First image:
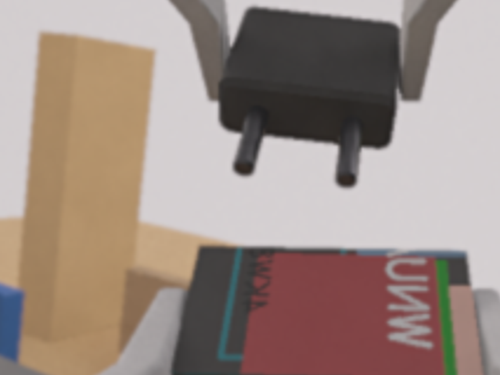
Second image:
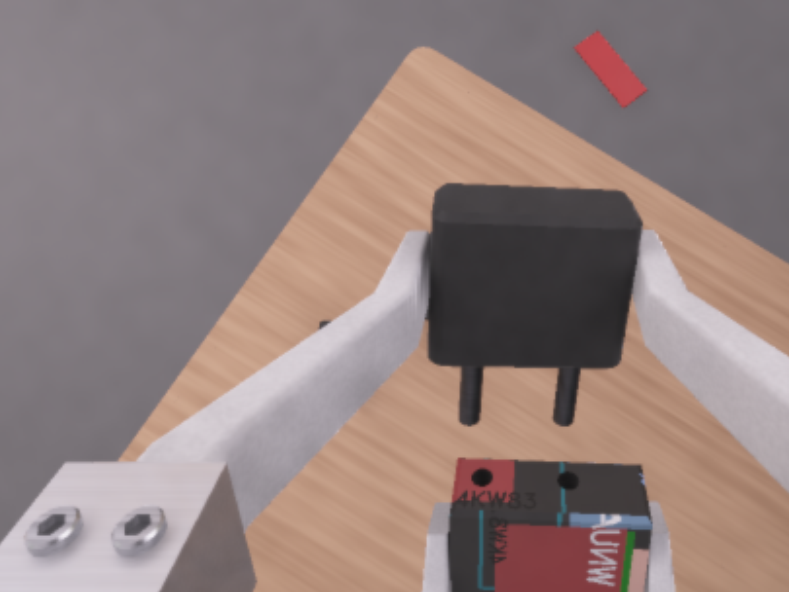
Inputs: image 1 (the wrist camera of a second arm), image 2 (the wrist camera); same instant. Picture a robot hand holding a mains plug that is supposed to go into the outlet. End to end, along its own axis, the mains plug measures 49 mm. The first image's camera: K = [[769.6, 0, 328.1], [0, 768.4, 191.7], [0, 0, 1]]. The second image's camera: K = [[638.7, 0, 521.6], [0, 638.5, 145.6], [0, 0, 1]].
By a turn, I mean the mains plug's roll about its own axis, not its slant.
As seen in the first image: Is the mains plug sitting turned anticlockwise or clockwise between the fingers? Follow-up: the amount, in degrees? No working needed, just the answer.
Clockwise, 4 deg

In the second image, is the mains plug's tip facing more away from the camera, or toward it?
Away

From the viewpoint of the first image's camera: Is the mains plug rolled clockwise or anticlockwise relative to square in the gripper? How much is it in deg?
Clockwise, 4 deg
